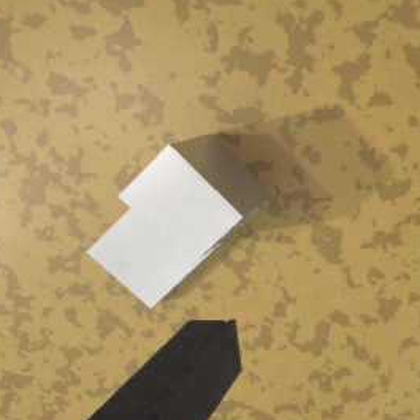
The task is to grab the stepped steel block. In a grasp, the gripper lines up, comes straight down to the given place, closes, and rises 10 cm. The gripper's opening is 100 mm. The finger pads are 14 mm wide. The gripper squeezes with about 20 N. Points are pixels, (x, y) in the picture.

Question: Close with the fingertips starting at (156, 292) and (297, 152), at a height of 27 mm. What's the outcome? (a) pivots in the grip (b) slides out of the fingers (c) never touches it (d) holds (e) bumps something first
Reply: d
